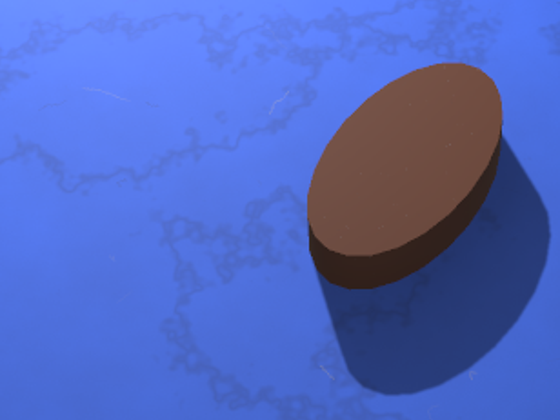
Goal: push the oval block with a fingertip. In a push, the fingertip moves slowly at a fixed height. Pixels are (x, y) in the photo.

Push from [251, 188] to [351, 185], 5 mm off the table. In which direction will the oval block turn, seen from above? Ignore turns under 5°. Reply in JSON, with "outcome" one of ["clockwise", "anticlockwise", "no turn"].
{"outcome": "no turn"}
